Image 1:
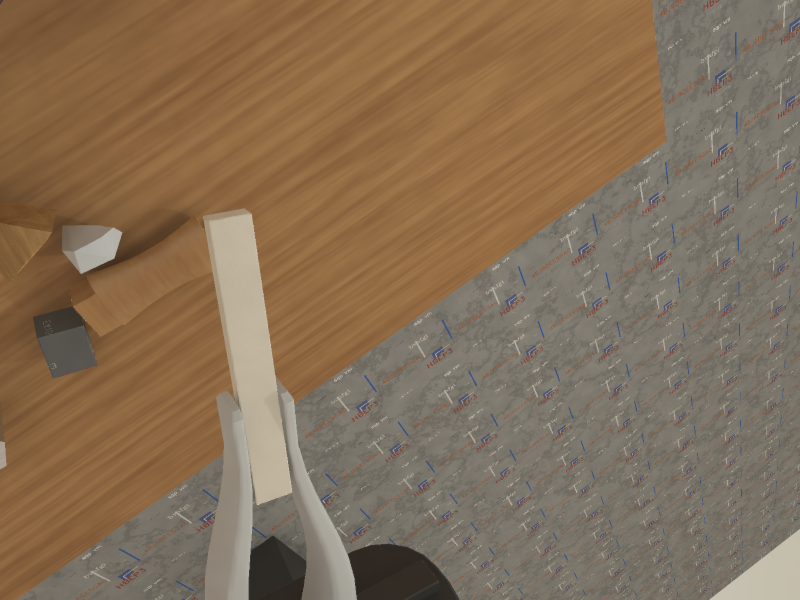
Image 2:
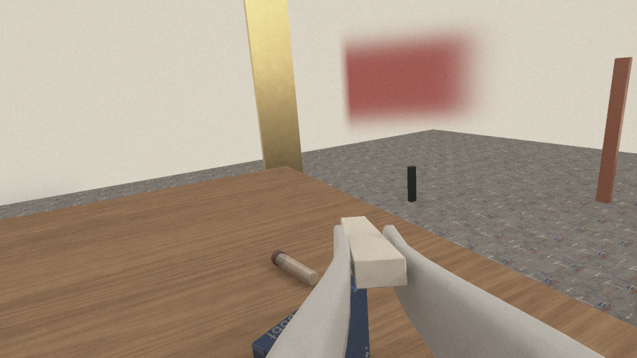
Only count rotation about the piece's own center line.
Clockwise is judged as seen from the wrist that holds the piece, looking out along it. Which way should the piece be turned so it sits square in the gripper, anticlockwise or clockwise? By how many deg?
4° clockwise
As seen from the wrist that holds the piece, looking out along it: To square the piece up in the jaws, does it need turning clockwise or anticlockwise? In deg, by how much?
4° clockwise
